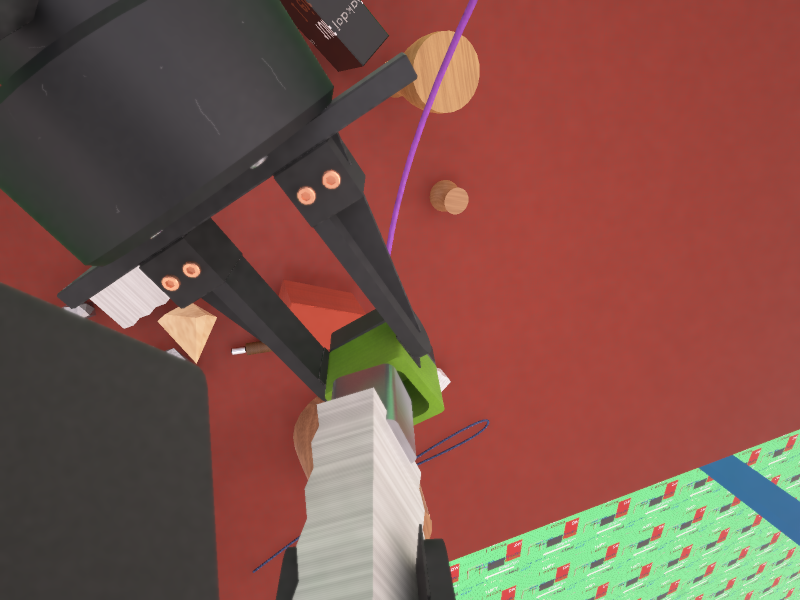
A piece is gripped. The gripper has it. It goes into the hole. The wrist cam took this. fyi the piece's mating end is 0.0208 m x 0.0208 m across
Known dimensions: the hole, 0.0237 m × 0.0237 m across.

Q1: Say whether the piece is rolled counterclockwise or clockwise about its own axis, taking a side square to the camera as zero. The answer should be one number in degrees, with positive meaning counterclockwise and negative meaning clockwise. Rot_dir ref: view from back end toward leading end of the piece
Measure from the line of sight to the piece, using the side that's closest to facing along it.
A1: 22

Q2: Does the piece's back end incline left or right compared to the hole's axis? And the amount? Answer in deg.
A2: 1° left

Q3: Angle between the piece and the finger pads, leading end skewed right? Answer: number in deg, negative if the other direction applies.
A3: 1

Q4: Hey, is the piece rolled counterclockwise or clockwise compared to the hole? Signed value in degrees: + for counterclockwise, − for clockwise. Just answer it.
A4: -12

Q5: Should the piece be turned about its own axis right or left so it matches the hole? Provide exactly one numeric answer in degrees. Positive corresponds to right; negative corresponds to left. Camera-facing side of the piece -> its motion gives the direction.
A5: -12

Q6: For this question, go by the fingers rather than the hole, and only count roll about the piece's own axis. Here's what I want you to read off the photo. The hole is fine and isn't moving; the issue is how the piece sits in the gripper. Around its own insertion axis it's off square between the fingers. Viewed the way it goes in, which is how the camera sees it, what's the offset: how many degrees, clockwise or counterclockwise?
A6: 22 degrees counterclockwise

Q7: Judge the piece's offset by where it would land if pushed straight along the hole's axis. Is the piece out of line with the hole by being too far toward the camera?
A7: Yes

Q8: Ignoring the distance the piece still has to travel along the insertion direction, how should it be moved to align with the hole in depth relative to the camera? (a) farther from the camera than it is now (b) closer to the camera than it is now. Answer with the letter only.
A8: a
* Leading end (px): [373, 391]
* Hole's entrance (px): [386, 403]
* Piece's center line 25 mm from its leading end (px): [372, 456]
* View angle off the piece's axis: 46°
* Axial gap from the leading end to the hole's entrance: 1 mm
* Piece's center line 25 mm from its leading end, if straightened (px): [374, 455]
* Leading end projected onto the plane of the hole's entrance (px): [373, 388]
